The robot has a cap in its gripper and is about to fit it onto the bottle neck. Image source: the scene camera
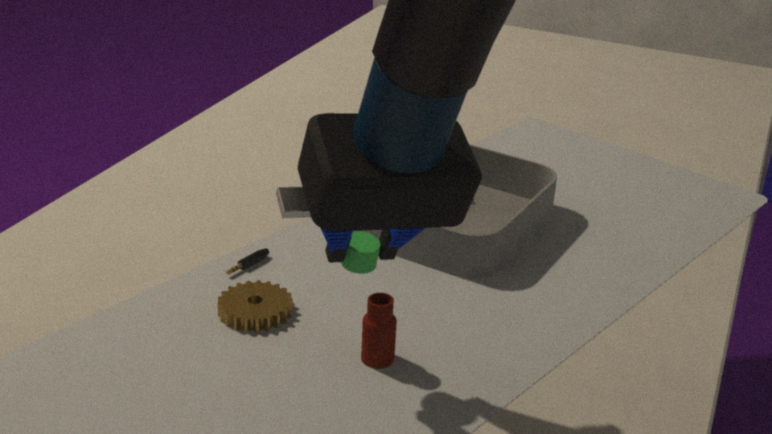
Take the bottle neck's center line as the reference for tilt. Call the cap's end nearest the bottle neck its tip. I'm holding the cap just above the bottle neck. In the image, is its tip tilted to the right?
No
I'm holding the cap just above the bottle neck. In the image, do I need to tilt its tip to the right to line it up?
Yes
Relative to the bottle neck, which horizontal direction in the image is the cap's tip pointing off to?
Left
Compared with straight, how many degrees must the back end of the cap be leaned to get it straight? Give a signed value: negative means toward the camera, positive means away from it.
+5°
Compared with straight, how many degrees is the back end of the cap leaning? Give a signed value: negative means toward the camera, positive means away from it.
-5°
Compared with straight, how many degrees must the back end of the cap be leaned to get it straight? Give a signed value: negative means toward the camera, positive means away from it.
+5°
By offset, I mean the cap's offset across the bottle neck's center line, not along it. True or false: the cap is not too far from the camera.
True
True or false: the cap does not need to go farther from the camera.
False
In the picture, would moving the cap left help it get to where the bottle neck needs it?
No
